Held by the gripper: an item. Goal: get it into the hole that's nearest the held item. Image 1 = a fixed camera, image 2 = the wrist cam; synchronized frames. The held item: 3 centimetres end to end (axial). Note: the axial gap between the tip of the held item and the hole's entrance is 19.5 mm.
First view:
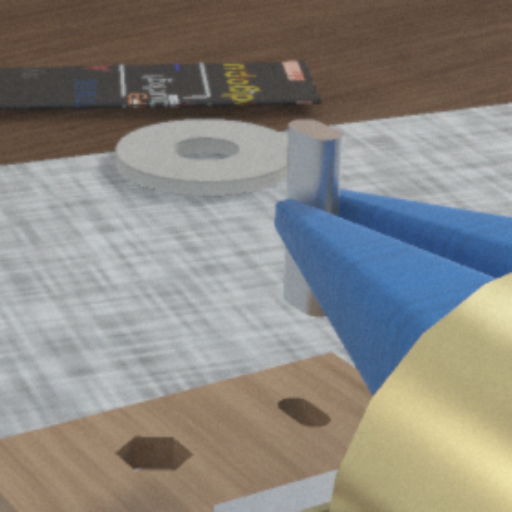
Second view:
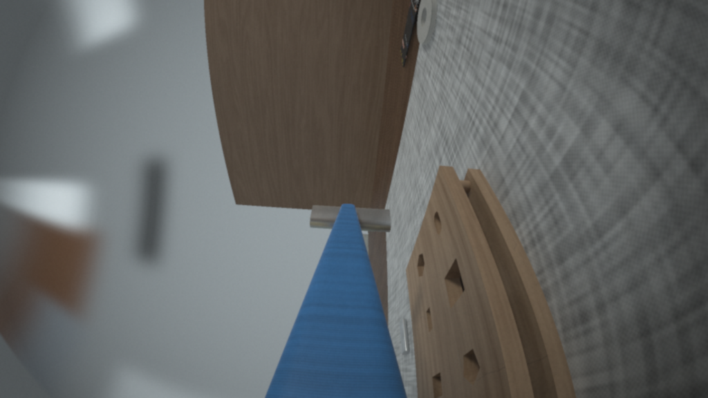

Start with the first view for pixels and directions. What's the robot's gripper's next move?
It's lined up and straight, so slide it straight in.
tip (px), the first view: (308, 304)
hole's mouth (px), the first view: (303, 412)
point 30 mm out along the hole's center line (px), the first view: (310, 243)
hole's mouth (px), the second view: (437, 222)
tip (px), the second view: (389, 220)
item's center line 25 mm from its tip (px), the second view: (323, 216)
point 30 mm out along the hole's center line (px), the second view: (361, 219)
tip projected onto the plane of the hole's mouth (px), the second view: (437, 222)
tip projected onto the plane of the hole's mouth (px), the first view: (304, 412)
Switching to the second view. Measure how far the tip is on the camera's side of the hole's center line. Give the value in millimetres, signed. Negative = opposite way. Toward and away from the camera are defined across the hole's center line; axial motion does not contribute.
0
